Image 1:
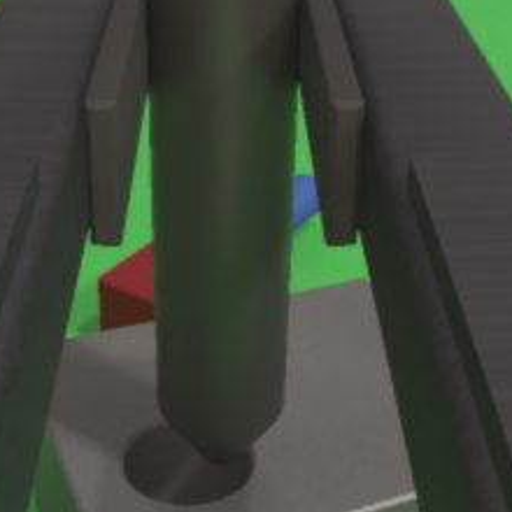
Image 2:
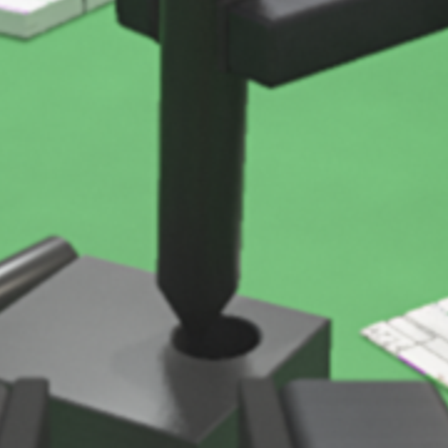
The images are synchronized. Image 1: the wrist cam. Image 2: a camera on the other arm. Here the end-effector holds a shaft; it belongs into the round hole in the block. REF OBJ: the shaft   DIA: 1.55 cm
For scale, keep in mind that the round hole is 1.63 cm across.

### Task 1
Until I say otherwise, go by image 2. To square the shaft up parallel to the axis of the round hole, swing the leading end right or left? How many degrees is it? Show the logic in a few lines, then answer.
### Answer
Leading end at [196, 328]
50 mm back along its center line: [204, 68]
If it were straight, that would be at [190, 72]
The difference has a component of 14.2 px right
At about 5.85 px/mm, that's 14.2 / 5.85 = 2.4 mm
Its back end leans asin(2.4 / 50) = 3° that way, so its leading end points left
So: right, 3°
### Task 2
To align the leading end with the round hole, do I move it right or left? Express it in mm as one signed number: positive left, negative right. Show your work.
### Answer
Leading end at [196, 328], round hole at [216, 336]
Gap along the axis ≈ 0.3 mm
Pushed straight in, it lands at [196, 330]
Its miss has a component of 19.1 px left
Scale that way ≈ 5.4 px/mm
Offset = 19.1 / 5.4 = 3.5 mm
So: -3.5
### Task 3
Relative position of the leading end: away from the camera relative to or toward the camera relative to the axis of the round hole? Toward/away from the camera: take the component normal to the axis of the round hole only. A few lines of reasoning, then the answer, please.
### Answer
Image 2: leading end at [196, 328], round hole at [216, 336]
Image 1: leading end at [220, 451], round hole at [187, 459]
Let g be the gap along the axis, d the offset away from image 2's camera, and s the offset to the right in image 2
s ≈ -3.5 mm
In image 2 it looks 1.6 mm out along the axis: 0.87 g + 0.49 d = 1.6
In image 1 it looks 0.9 mm out along the axis: 0.75 g - 0.43 d - 0.51 s = 0.9
Solving: g = 0.3 mm, d = 2.7 mm
So: away
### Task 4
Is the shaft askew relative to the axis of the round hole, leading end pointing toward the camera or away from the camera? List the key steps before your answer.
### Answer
Leading end at [196, 328]
50 mm back along its center line: [204, 68]
If it were straight, that would be at [190, 72]
The difference has a component of 4.6 px away from the camera
At about 2.09 px/mm, that's 4.6 / 2.09 = 2.2 mm
Its back end leans asin(2.2 / 50) = 3° that way, so its leading end points toward the camera
So: toward
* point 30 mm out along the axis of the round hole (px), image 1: [183, 261]
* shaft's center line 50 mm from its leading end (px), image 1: [223, 106]
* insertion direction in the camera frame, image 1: [0.00, 0.96, 0.29]
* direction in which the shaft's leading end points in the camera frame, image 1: [-0.01, 0.94, 0.35]
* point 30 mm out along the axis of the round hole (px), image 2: [213, 187]
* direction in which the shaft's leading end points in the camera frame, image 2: [-0.01, 0.88, 0.48]
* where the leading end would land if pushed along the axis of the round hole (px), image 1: [220, 453]
